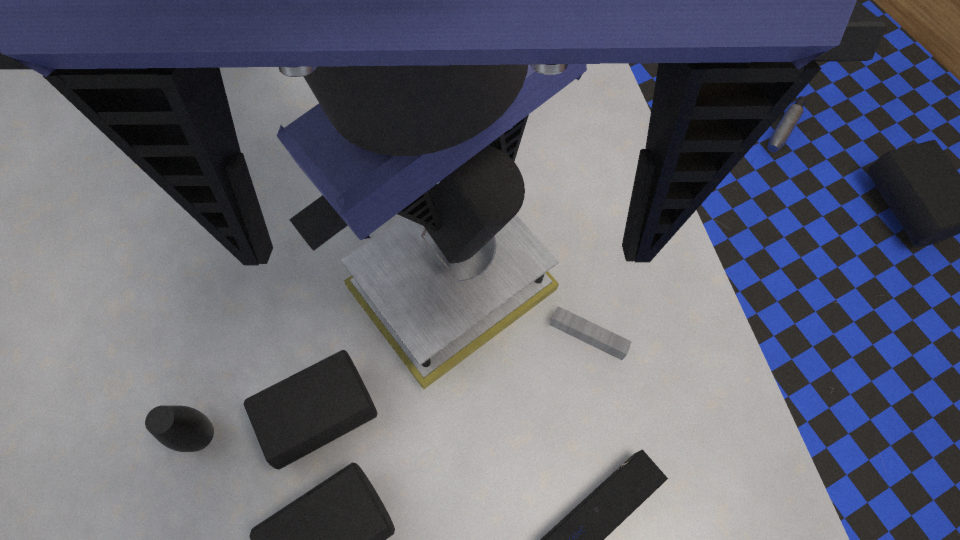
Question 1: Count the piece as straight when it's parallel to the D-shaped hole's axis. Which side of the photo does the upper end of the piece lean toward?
The right.

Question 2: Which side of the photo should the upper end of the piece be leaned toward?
The left.

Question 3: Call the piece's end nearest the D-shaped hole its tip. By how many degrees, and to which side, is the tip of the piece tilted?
18° to the left

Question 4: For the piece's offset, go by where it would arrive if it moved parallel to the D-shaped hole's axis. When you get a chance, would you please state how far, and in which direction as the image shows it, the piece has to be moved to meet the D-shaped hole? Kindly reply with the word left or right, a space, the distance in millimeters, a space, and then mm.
right 4.4 mm

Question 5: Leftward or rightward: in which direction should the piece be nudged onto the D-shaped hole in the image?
Rightward

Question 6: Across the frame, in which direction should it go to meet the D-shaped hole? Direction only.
right

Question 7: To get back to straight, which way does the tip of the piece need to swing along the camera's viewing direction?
Toward the camera

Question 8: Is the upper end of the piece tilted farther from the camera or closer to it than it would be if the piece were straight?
closer
